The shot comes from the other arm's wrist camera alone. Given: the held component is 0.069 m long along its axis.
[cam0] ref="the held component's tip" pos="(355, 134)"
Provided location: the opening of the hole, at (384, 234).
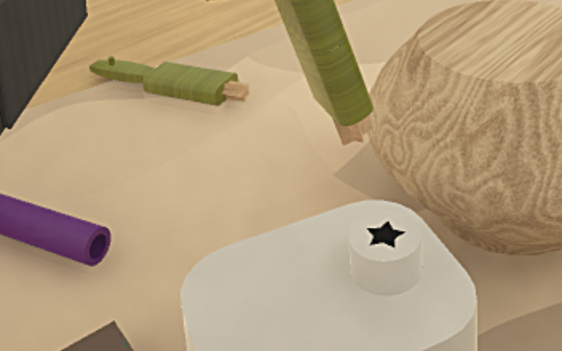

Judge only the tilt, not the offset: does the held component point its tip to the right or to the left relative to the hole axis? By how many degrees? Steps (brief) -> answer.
Tip at (355, 134)
20 mm back along its center line: (321, 47)
If it were straight, that would be at (350, 37)
The difference has a component of 28.7 px to the left
At about 5.49 px/mm, that's 28.7 / 5.49 = 5.2 mm
Its rear end leans asin(5.2 / 20) = 15° that way, so its tip points to the right
=> 15 degrees right
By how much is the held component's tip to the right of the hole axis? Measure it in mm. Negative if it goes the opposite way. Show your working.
Tip at (355, 134), hole at (384, 234)
Gap along the axis ≈ 24.2 mm
Pushed straight in, it lands at (361, 242)
Its miss has a component of 24.0 px to the left
Scale that way ≈ 5.02 px/mm
Offset = 24.0 / 5.02 = 4.8 mm
=> -4.8
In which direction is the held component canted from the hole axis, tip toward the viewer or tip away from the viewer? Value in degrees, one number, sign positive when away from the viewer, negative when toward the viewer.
5
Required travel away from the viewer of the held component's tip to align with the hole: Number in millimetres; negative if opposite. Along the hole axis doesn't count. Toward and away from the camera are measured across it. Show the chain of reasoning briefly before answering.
Tip at (355, 134), hole at (384, 234)
Gap along the axis ≈ 24.2 mm
Pushed straight in, it lands at (361, 242)
Its miss has a component of 6.9 px toward the viewer
Scale that way ≈ 3.51 px/mm
Offset = 6.9 / 3.51 = 2.0 mm
=> 2.0
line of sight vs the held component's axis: 54 degrees
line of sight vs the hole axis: 51 degrees
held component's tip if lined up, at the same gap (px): (380, 127)
